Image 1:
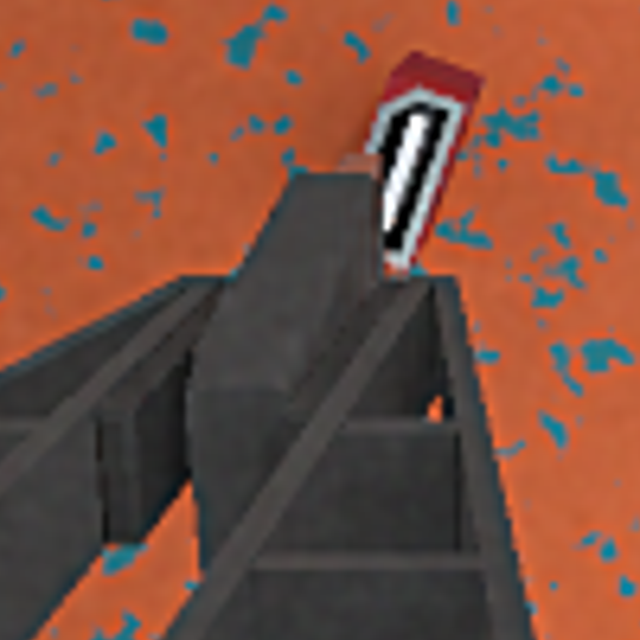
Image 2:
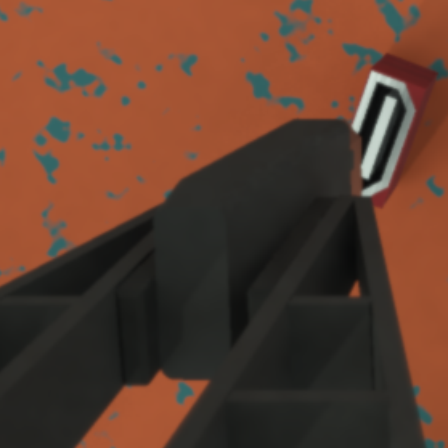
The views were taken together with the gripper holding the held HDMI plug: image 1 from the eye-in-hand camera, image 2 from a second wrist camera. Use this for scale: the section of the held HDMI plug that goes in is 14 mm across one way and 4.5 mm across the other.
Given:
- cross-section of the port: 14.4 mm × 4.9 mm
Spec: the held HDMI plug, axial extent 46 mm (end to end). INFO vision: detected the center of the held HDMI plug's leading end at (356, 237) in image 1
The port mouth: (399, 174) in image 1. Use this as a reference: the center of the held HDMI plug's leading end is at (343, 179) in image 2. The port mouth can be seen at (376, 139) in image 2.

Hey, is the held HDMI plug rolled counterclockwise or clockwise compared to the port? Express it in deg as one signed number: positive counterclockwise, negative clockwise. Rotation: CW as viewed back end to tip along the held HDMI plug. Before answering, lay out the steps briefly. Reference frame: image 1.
Across its tip, its midline runs from (328, 237) to (385, 236)
Matched to the port, that would run from (329, 228) to (383, 246)
So it's rolled about 21° counterclockwise
Answer: 21
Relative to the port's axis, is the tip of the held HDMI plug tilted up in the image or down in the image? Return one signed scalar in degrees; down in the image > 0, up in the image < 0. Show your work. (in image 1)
Tip at (356, 237)
30 mm back along its center line: (293, 391)
If it were straight, that would be at (266, 369)
The difference has a component of 22.6 px down in the image
At about 14.43 px/mm, that's 22.6 / 14.43 = 1.6 mm
Its back end leans asin(1.6 / 30) = 3° that way, so its tip points up in the image
Answer: -3
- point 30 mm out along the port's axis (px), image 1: (328, 277)
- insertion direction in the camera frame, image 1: [-0.02, -0.23, 0.97]
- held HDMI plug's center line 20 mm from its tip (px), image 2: (289, 220)
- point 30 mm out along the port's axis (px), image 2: (323, 203)
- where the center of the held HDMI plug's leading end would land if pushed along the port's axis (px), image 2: (375, 139)
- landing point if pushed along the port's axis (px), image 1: (400, 174)
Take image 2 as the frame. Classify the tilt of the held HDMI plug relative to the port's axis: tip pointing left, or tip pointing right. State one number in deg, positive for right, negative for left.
3
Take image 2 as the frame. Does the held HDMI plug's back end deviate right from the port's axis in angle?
no
